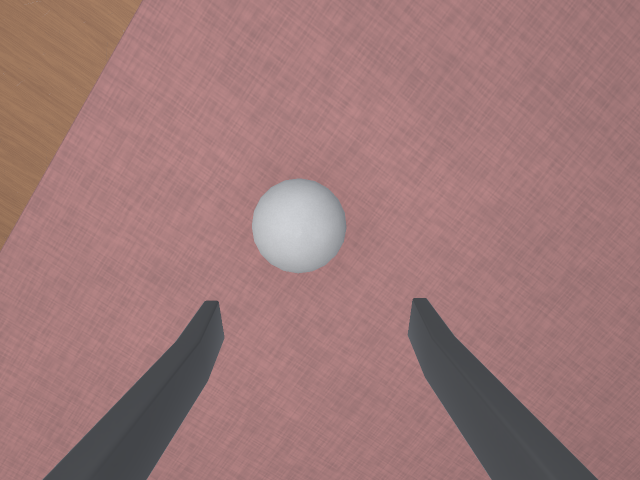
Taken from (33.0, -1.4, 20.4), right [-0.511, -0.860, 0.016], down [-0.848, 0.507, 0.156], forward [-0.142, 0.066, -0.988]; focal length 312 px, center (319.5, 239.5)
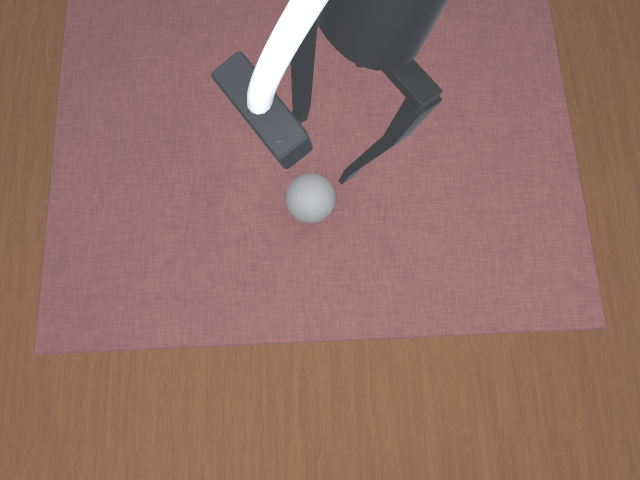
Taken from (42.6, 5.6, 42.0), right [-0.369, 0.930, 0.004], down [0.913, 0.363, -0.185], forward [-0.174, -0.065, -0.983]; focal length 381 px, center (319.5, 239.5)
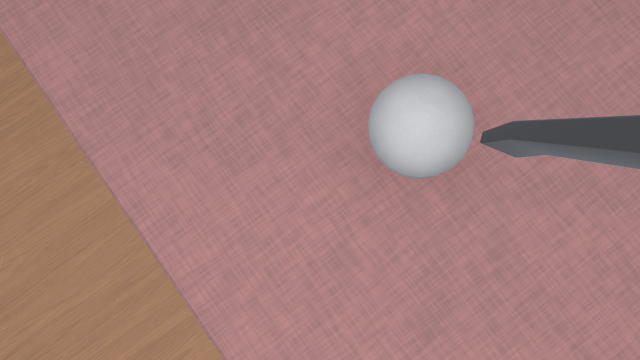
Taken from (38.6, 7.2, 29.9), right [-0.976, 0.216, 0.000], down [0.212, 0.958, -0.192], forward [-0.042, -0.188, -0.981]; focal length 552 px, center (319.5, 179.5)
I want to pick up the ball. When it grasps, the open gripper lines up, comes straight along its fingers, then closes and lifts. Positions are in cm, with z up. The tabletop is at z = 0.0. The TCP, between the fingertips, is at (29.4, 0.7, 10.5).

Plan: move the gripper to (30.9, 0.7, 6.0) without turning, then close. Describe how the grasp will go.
The fingers miss it, and close on air.

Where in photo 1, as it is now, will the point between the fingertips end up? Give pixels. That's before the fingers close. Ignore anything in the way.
(299, 253)

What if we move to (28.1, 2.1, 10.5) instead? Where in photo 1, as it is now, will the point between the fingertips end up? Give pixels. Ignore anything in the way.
(300, 367)

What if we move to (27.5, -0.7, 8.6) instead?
(370, 318)

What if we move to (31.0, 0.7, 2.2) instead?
(301, 239)

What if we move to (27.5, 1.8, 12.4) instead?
(316, 416)

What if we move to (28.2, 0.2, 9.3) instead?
(343, 323)

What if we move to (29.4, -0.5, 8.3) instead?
(341, 281)

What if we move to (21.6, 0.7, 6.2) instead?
(394, 408)
